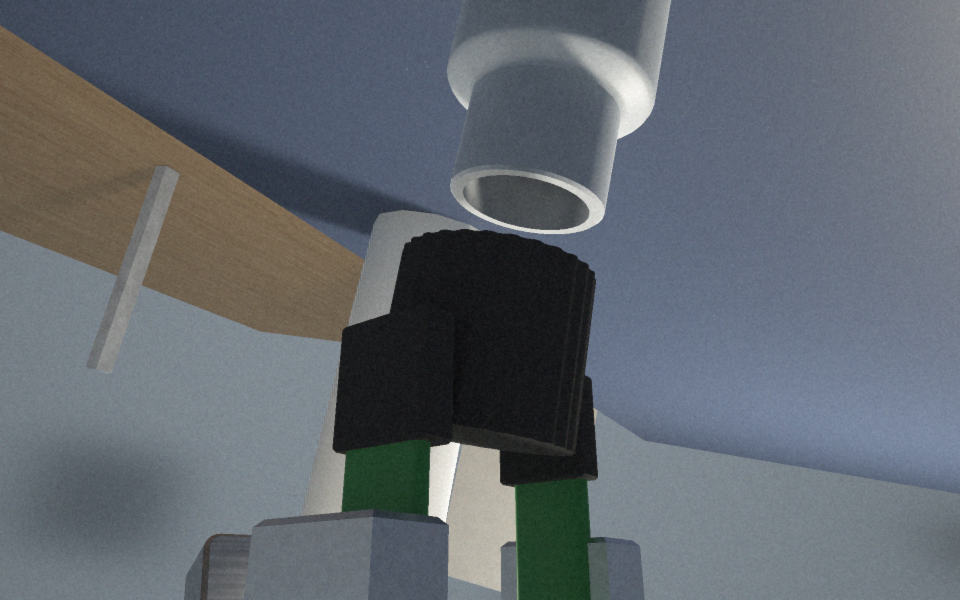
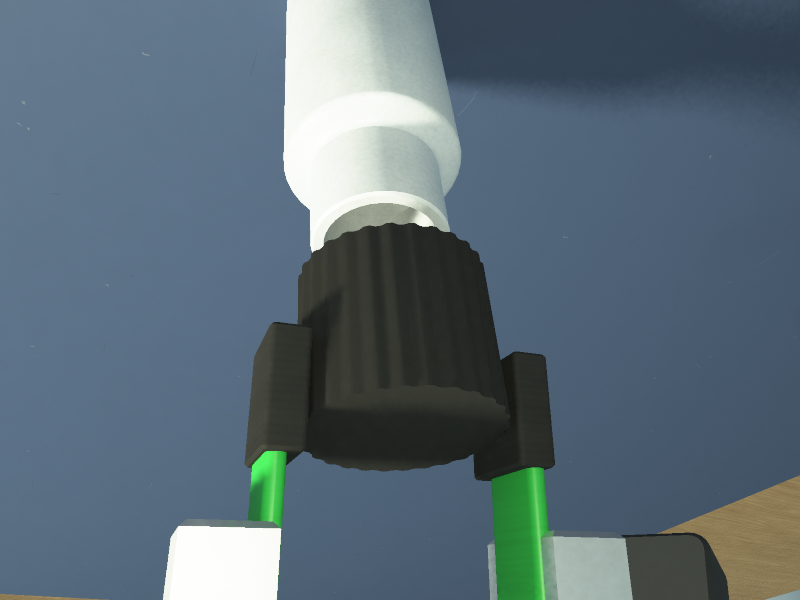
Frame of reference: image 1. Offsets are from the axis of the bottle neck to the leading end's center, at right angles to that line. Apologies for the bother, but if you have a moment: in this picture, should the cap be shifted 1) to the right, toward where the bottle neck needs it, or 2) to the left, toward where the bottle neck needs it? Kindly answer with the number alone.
1

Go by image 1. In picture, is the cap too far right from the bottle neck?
No

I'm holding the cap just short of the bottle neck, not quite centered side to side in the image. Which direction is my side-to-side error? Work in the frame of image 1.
Leftward.

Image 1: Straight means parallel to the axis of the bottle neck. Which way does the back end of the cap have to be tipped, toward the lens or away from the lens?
Away from the lens

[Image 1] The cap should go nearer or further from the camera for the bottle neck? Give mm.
Nearer, 1.8 mm.

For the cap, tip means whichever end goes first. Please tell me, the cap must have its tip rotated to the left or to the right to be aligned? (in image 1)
To the right.
